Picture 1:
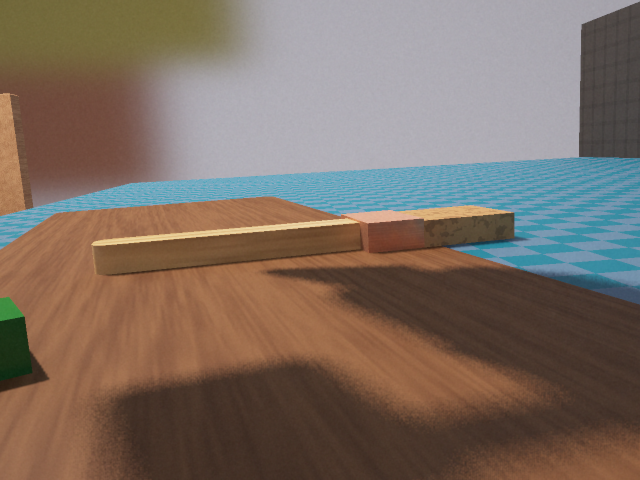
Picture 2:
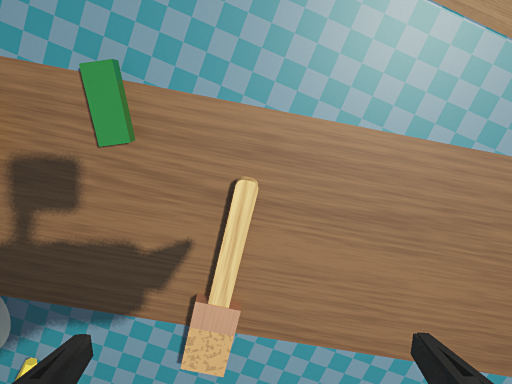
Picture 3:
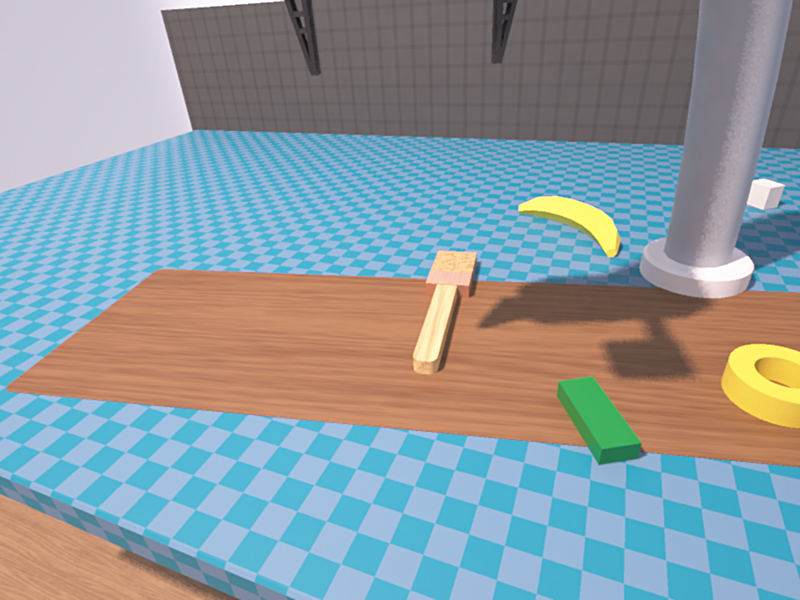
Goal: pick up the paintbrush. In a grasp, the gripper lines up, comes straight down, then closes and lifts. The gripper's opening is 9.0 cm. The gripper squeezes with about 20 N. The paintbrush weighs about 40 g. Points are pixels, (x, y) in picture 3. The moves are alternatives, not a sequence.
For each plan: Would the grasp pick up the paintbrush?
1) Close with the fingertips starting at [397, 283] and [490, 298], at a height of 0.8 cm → Yes
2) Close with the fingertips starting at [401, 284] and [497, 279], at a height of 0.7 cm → Yes
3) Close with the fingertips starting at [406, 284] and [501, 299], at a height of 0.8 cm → Yes
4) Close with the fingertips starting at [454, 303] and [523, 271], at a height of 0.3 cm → No
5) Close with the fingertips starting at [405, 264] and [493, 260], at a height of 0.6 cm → Yes
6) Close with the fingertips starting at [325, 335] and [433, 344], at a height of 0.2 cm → No
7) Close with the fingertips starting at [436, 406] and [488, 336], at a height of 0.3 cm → No
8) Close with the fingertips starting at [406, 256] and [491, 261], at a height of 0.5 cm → Yes
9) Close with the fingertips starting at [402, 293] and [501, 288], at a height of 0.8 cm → Yes
